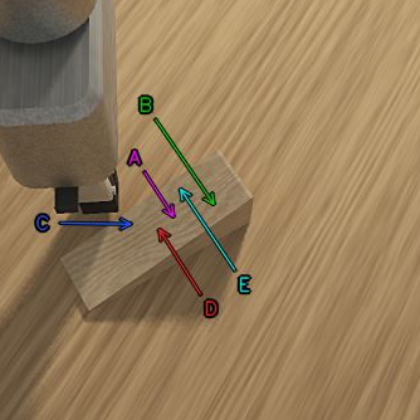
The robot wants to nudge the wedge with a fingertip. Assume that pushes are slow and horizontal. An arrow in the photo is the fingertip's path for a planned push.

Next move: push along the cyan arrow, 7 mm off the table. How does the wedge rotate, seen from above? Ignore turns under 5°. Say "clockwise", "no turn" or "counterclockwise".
counterclockwise
